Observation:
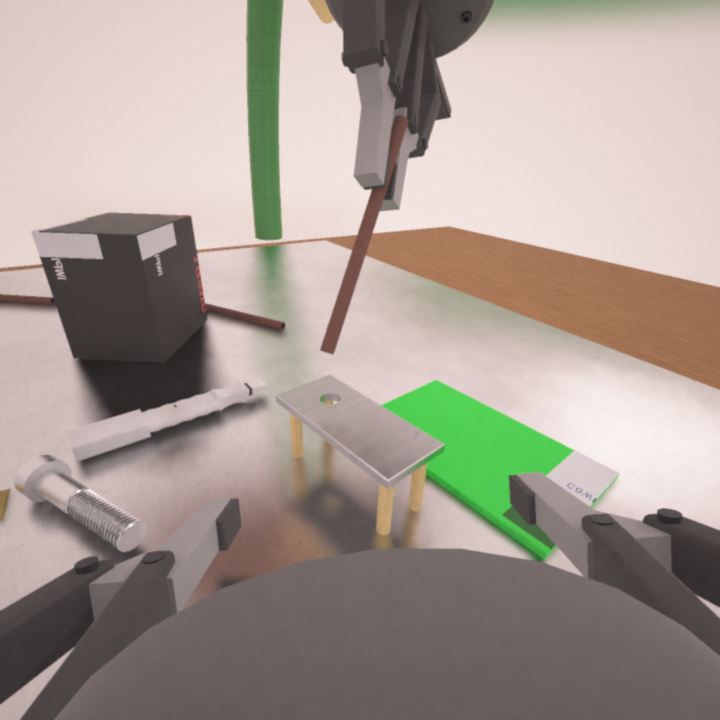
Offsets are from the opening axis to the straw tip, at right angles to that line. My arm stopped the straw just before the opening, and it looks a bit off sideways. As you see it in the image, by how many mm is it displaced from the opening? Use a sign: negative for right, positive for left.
+1 mm
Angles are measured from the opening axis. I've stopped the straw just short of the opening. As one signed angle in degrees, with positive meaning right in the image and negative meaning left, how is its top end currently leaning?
18°
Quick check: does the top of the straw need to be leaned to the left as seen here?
Yes.
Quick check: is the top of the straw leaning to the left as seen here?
No.
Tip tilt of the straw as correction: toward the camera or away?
As correction, the tip should be tilted 29° away from the camera.
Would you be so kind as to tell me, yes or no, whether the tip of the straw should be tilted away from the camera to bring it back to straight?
Yes
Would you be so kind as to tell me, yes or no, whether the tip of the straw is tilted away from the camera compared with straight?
No
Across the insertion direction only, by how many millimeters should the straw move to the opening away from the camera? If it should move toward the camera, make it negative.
-3 mm
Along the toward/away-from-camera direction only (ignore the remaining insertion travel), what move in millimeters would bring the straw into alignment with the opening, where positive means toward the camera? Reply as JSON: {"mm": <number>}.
{"mm": 3}
